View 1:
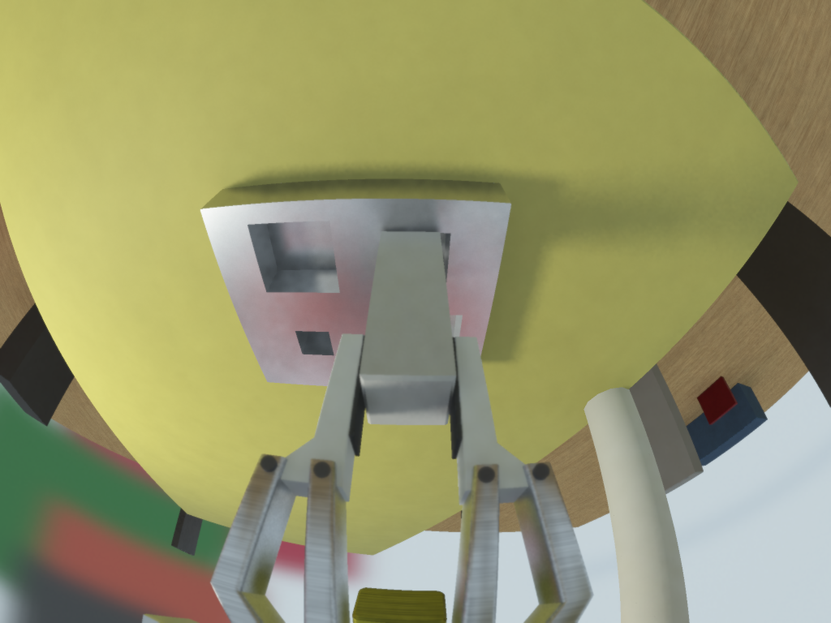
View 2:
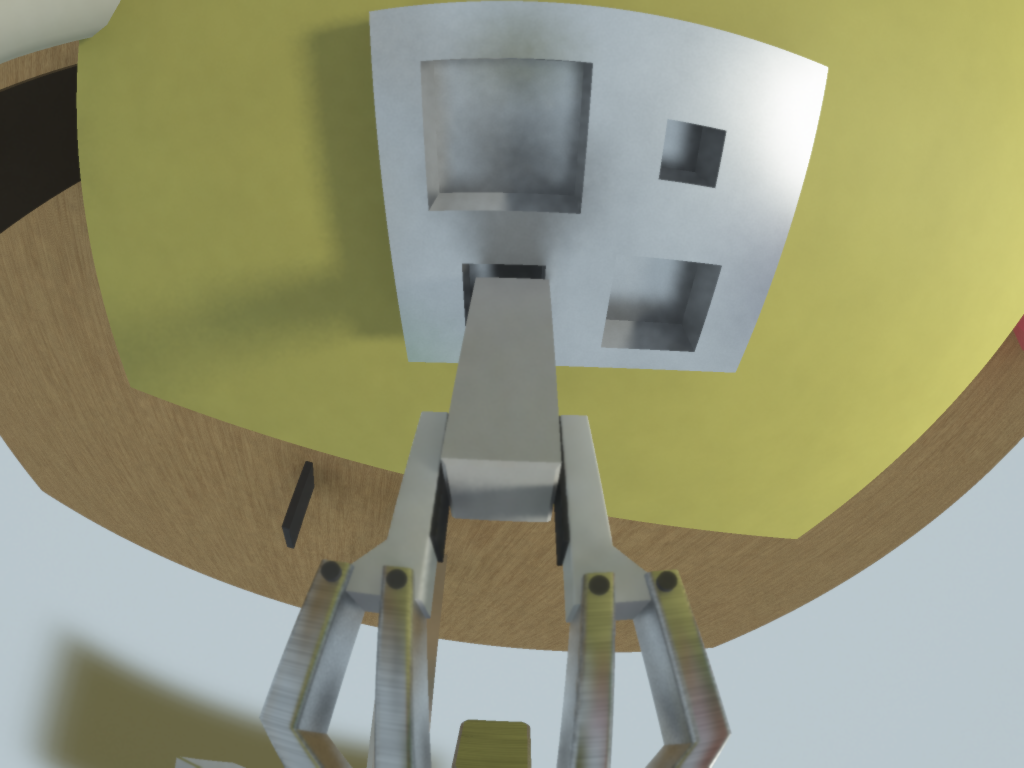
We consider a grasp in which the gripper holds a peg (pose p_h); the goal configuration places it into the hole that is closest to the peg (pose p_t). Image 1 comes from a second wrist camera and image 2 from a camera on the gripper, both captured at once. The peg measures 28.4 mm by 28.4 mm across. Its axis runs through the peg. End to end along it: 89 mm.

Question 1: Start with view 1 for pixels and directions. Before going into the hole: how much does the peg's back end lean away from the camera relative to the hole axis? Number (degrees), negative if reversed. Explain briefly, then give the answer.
Leading end at [410, 254]
50 mm back along its center line: [409, 322]
If it were straight, that would be at [408, 323]
The difference has a component of 0.6 px closer to the camera
At about 1.82 px/mm, that's 0.6 / 1.82 = 0.3 mm
Its back end leans asin(0.3 / 50) = 0° that way
Final answer: 0

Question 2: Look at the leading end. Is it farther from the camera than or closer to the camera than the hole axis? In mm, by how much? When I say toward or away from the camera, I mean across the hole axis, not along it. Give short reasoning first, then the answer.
View 1: leading end at [410, 254], hole at [417, 259]
View 2: leading end at [512, 307], hole at [503, 299]
Let g be the gap along the axis, d the offset away from view 1's camera, and s the offset to the right in view 1
s ≈ -3.5 mm
In view 1 it looks -2.5 mm out along the axis: 0.55 g + 0.83 d + 0.01 s = -2.5
In view 2 it looks 2.7 mm out along the axis: 0.52 g - 0.85 d + 0.05 s = 2.7
Solving: g = 0.3 mm, d = -3.2 mm
Final answer: 3.2 mm closer
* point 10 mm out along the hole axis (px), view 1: [417, 271]
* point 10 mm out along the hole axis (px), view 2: [502, 313]
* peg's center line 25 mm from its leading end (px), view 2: [509, 344]
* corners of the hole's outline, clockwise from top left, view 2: [461, 263], [545, 265], [541, 333], [465, 331]
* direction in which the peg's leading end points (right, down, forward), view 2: [0.03, -0.68, 0.73]
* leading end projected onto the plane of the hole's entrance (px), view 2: [512, 306]
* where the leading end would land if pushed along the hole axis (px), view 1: [410, 254]
